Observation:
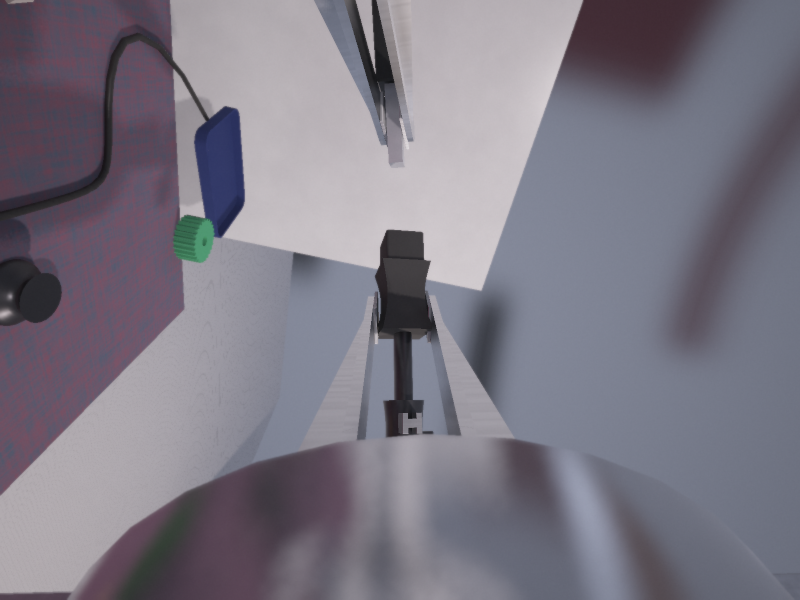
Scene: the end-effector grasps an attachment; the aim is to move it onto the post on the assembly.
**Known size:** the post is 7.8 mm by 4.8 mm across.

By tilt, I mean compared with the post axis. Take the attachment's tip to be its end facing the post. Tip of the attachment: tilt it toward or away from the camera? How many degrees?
Toward, 20°

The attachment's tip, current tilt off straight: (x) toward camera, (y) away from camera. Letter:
y

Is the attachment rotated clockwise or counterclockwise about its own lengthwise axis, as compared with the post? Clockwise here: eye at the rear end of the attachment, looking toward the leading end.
Clockwise

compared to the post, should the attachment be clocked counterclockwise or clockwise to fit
counterclockwise

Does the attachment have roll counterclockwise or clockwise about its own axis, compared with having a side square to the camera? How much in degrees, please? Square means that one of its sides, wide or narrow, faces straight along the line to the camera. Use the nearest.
Clockwise, 12°

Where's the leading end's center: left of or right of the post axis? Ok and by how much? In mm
0 mm

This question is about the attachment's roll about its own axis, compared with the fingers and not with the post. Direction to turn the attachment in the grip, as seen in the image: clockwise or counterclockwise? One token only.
counterclockwise

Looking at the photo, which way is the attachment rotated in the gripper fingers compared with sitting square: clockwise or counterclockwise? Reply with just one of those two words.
clockwise

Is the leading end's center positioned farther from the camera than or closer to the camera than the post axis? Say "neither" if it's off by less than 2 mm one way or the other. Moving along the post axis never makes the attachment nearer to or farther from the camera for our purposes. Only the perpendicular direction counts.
neither

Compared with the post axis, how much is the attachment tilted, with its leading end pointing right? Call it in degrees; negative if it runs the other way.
2

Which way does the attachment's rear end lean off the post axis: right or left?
Left
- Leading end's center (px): (400, 239)
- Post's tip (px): (396, 165)
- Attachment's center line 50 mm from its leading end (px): (403, 383)
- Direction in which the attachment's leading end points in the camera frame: [-0.01, -0.96, 0.26]
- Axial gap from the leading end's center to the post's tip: 26 mm
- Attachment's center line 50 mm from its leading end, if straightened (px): (408, 377)
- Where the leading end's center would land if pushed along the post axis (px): (396, 165)
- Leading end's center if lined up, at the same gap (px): (400, 239)
